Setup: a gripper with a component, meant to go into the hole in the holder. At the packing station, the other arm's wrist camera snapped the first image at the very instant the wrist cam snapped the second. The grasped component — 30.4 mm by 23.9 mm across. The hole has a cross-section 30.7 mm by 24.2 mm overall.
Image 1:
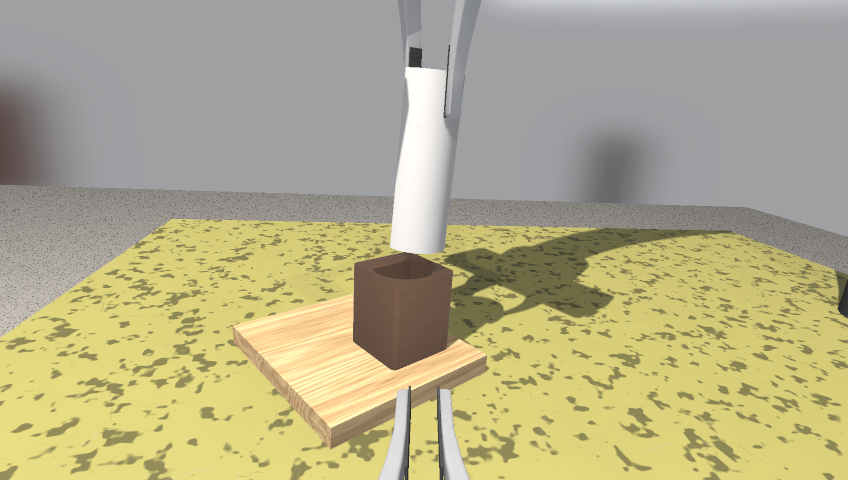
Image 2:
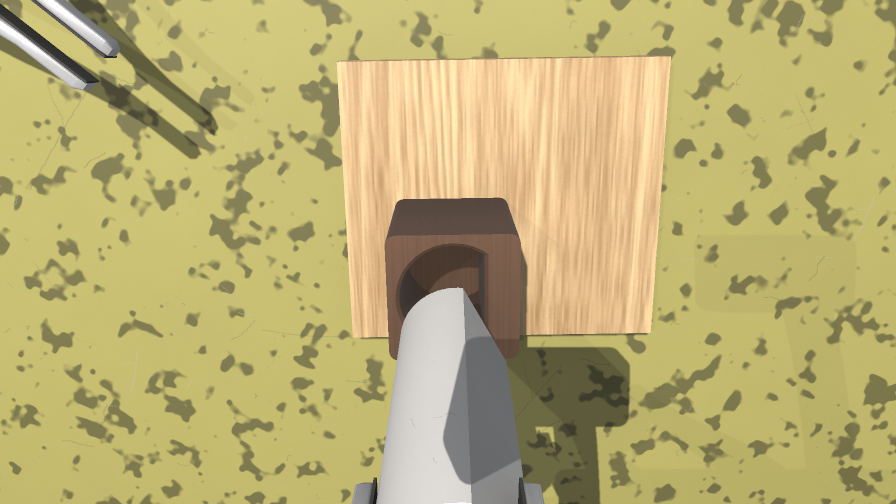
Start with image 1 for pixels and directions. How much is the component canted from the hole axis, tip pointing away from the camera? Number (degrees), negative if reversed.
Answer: -1
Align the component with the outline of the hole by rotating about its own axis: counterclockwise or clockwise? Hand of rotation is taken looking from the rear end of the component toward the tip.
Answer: clockwise
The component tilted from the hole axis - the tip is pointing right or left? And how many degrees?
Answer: left, 2°
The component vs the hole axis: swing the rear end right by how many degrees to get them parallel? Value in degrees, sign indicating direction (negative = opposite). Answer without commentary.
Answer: -2
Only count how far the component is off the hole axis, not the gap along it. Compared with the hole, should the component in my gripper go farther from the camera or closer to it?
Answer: It should go closer to the camera.
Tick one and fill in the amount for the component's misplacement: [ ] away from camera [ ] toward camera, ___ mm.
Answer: Away from camera, 5.5 mm
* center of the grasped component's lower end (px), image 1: (415, 244)
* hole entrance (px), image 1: (403, 267)
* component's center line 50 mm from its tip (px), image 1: (425, 146)
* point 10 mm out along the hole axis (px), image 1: (404, 248)
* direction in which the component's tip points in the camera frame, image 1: [-0.10, 0.96, 0.27]
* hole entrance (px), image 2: (453, 298)
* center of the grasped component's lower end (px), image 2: (456, 339)
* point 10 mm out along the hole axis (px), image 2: (453, 312)
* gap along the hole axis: 10.6 mm
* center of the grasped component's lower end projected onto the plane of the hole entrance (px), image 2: (456, 324)
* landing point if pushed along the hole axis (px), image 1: (414, 264)
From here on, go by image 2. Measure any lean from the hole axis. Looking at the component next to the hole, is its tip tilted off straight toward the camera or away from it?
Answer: Its tip is tilted off toward the camera.
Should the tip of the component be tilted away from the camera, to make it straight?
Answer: Yes
